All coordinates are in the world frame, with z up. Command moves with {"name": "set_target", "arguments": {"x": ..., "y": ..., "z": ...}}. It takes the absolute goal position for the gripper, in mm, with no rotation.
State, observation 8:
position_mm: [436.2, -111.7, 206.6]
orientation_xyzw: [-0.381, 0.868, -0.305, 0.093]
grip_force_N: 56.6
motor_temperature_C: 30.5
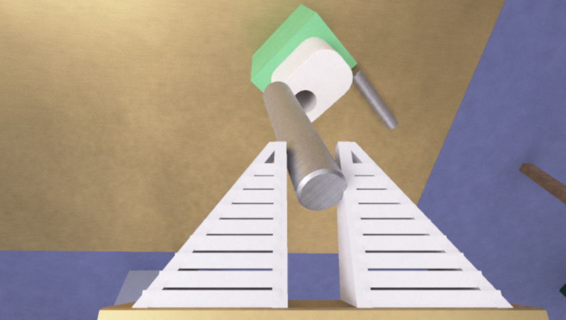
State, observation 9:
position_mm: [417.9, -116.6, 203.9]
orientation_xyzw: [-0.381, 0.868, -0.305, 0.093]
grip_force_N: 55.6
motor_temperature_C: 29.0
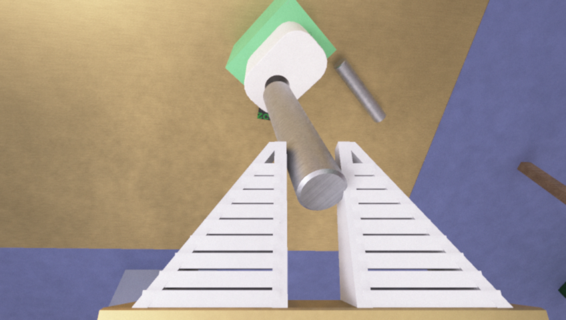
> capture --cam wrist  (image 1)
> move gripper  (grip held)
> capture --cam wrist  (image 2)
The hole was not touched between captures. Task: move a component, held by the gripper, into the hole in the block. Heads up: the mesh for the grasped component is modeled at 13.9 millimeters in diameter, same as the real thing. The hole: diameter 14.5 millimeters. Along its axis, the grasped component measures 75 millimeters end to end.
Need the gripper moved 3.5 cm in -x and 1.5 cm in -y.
{"name": "set_target", "arguments": {"x": 382.9, "y": -131.6, "z": 203.9}}

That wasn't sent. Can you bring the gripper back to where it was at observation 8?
{"name": "set_target", "arguments": {"x": 436.2, "y": -111.7, "z": 206.6}}

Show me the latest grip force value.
55.6 N
